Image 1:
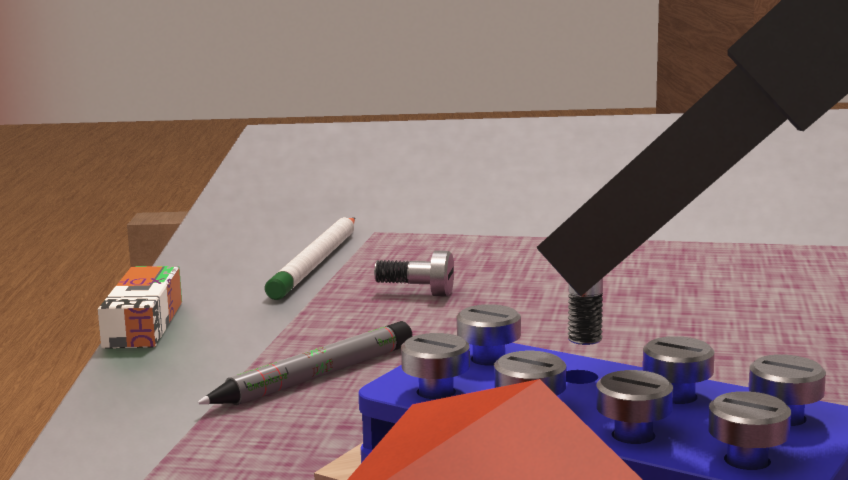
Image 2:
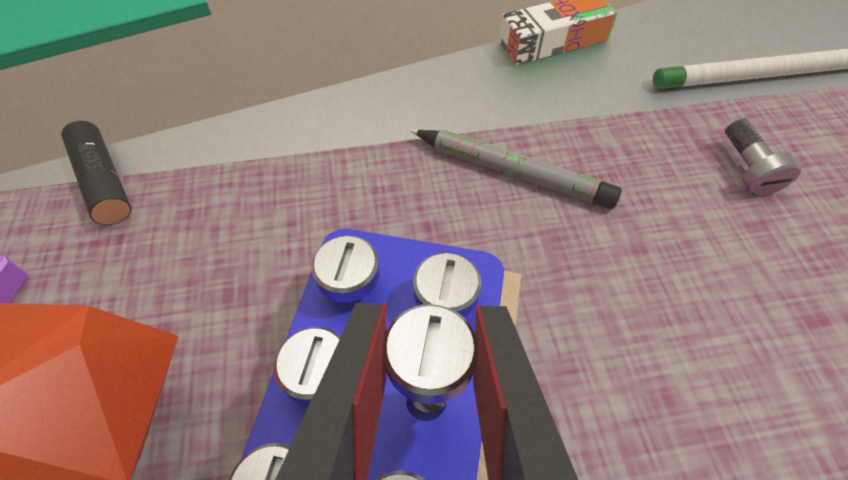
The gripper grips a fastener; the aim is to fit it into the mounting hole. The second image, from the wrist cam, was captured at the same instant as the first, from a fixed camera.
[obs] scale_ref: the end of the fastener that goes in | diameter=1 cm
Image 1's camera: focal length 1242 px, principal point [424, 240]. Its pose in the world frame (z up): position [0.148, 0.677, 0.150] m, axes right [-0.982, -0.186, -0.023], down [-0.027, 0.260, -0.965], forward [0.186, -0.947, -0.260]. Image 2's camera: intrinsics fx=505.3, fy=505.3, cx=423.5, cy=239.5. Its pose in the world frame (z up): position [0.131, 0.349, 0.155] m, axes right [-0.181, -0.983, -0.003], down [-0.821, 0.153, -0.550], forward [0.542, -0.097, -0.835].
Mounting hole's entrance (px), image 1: [578, 376]
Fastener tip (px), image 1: [585, 339]
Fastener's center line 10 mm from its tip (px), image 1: [585, 305]
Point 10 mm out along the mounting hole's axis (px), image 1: [579, 343]
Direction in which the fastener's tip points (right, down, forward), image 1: [0.02, 0.97, 0.26]
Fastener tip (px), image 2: [429, 393]
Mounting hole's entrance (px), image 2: [426, 400]
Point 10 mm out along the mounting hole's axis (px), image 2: [426, 388]
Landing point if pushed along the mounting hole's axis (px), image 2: [429, 405]
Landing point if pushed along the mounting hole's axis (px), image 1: [584, 376]
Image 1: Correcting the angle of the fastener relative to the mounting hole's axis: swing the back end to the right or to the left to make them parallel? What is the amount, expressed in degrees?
0°
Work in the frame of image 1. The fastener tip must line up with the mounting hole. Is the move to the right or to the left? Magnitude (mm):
Left, 1.6 mm
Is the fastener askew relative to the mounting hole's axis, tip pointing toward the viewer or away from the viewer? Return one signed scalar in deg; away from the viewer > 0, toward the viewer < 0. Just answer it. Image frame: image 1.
0
